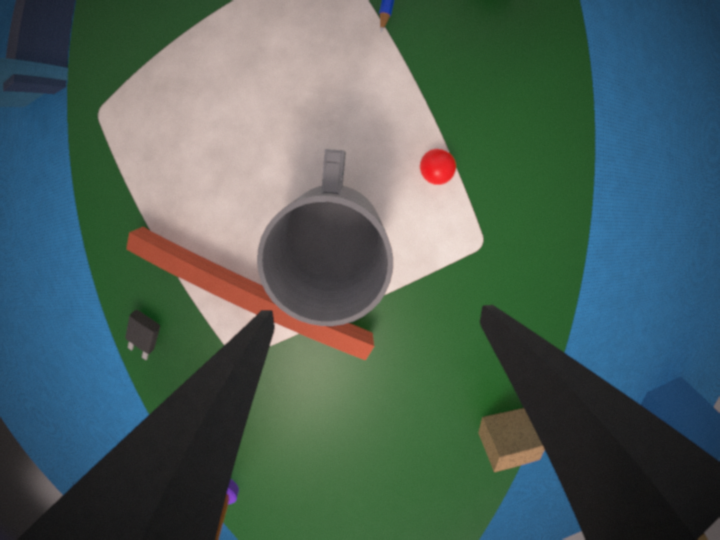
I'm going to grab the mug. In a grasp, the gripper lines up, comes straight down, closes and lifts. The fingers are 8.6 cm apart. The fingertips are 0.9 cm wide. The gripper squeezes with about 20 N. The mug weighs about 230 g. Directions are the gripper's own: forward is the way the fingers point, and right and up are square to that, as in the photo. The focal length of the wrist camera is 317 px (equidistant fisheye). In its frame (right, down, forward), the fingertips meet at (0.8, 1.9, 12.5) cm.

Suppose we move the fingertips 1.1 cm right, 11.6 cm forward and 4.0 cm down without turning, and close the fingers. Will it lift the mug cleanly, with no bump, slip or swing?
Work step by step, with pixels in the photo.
Open fingertips: (327, 293) and (434, 291)
Their height above the table: 4.2 cm
Way in: a finger hits the mug at (317, 320).
Answer: No.
